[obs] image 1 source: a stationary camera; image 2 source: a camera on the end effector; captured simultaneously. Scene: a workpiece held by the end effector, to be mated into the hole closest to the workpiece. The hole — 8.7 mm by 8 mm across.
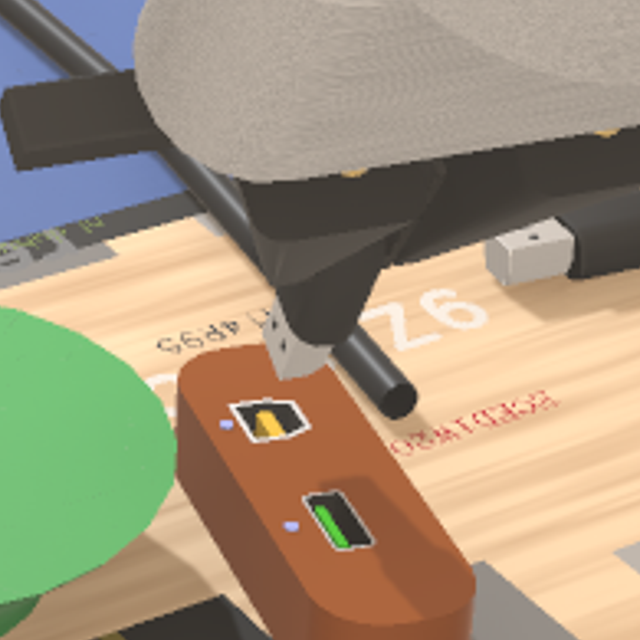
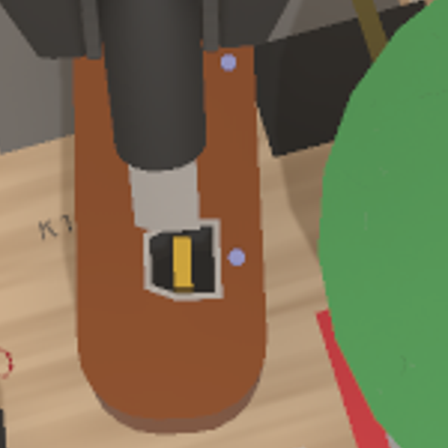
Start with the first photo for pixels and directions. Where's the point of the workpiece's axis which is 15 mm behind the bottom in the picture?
(318,295)

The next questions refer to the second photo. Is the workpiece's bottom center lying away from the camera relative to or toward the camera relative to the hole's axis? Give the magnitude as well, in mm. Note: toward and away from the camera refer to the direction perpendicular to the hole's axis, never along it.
3.0 mm away

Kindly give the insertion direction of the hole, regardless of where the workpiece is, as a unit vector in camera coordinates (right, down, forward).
[0.04, 0.23, 0.97]

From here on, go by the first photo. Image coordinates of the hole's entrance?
(271,419)

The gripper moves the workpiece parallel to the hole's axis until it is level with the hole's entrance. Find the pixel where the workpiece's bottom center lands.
(288,428)

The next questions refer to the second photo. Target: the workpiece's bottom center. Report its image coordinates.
(166,208)

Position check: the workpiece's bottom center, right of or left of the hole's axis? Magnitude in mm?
1.4 mm left

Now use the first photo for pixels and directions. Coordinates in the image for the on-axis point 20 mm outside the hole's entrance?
(279,297)

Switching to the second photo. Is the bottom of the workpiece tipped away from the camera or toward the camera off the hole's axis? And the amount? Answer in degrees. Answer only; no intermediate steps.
27.3° toward

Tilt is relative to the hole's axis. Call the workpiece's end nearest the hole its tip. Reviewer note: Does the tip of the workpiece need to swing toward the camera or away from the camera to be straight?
The tip needs to swing 27.3° away from the camera.

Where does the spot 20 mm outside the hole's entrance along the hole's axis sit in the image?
(179,212)

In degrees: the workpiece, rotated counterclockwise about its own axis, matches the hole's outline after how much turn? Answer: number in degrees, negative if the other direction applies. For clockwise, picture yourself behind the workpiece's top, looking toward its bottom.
-2.0

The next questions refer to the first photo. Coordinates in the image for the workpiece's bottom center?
(293,353)

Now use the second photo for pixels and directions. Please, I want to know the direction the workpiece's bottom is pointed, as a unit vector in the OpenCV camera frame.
[0.07, 0.65, 0.76]

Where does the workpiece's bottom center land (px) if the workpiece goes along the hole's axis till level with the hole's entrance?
(169,237)

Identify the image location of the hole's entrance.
(182,259)

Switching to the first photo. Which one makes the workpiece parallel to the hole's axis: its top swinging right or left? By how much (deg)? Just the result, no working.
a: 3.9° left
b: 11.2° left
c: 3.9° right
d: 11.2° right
b

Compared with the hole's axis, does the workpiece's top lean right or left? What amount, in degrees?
11.2° right
